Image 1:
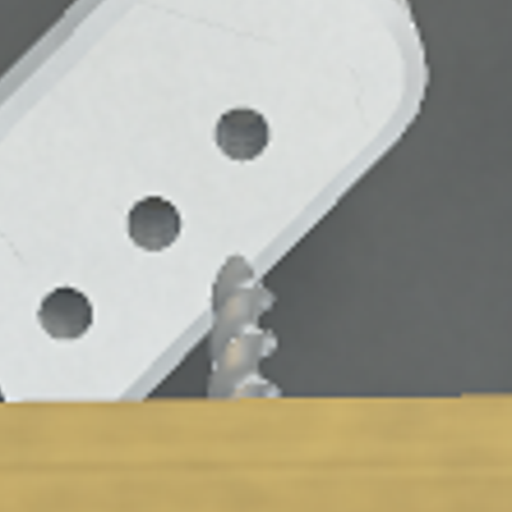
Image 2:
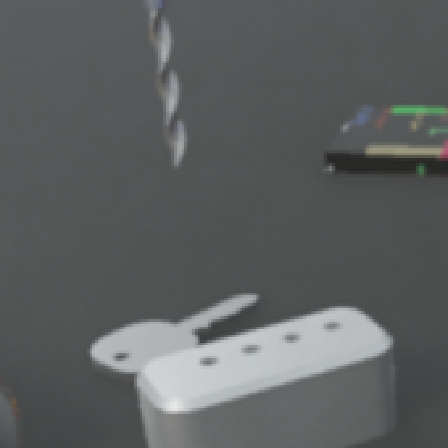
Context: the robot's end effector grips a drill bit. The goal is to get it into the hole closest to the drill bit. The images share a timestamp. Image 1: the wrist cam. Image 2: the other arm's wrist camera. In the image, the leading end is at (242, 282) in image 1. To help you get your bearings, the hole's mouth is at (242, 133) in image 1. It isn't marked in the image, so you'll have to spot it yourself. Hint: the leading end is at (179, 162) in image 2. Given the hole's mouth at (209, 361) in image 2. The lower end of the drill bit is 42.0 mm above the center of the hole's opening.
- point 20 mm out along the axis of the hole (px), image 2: (195, 270)
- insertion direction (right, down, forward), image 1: [-0.02, -0.01, 1.00]
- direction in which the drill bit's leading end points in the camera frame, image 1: [-0.02, -0.02, 1.00]
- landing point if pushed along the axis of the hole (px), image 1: (242, 134)
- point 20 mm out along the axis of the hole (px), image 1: (242, 196)
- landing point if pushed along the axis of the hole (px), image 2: (209, 361)
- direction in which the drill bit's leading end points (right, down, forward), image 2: [0.03, 0.85, 0.52]
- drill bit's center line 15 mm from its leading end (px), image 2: (166, 82)
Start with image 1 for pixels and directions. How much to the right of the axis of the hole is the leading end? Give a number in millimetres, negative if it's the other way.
0
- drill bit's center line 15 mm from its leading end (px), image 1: (243, 356)
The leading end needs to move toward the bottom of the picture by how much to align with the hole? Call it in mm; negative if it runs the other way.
0
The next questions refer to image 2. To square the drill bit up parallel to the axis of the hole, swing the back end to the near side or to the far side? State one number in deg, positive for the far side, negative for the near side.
0
